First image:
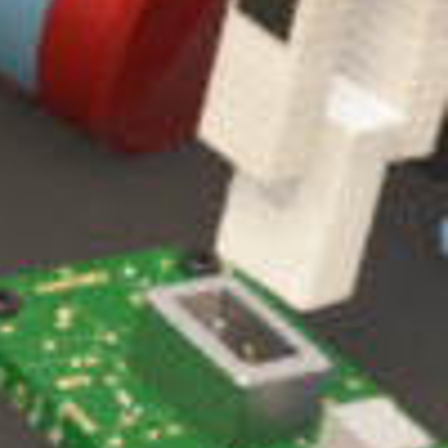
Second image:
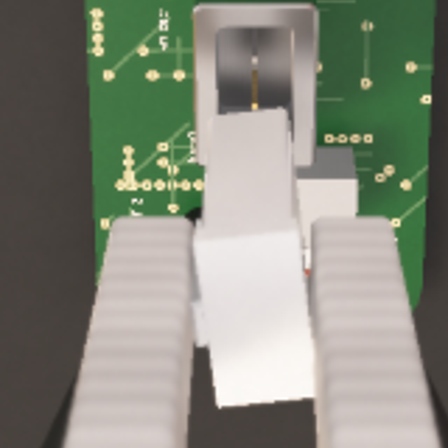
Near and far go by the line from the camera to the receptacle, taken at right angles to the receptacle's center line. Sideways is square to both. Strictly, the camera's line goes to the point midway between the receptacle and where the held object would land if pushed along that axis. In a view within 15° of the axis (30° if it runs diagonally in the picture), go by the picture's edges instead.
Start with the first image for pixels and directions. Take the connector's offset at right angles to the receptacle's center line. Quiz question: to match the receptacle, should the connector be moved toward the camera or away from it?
Away from it
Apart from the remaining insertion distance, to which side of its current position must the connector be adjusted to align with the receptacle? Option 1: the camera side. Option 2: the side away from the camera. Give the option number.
2
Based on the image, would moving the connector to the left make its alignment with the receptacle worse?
No
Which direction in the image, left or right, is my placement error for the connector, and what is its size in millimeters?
Right, 3 mm
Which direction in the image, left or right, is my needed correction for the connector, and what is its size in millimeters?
Left, 3 mm
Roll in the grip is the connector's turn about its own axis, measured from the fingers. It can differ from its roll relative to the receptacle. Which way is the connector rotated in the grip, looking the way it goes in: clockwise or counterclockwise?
counterclockwise
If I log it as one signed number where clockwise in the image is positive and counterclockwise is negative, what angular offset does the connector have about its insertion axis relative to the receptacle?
-7°
